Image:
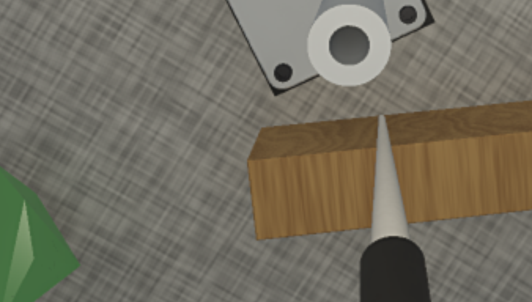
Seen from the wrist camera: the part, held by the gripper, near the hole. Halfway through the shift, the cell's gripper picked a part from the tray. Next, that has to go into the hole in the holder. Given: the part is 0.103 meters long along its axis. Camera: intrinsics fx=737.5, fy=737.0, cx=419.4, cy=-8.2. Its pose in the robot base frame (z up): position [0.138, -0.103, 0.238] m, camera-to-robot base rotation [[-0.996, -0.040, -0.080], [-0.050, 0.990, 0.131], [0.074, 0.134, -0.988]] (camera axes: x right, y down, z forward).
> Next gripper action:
Swing the part's tail end 6° toward the top of the picture, pivoting on its leading end. Move the part 6.3 mm to the left and 11.0 mm toward the top of the picture. Then push it straight in.
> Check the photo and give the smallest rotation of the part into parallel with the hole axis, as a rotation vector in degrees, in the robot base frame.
[6, 1, 0]
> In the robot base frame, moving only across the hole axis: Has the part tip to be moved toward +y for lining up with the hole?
No
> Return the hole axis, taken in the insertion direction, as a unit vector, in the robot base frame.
[0.00, 0.00, -1.00]
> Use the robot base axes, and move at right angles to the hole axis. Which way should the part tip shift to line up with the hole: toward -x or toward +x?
+x
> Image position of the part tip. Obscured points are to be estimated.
(381, 117)
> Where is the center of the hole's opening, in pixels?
(349, 45)
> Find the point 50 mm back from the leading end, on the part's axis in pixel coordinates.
(393, 279)
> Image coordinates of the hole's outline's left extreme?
(328, 45)
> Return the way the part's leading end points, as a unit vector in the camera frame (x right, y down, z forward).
[-0.08, -0.24, 0.97]
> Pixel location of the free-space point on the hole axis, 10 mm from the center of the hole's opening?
(348, 56)
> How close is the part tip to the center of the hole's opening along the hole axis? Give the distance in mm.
Hard to tell when looking along the axis: probably 3 to 19 mm. A look from the side would settle it.
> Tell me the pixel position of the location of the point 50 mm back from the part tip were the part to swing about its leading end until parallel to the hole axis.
(391, 240)
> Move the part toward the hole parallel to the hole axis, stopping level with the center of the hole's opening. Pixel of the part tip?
(380, 96)
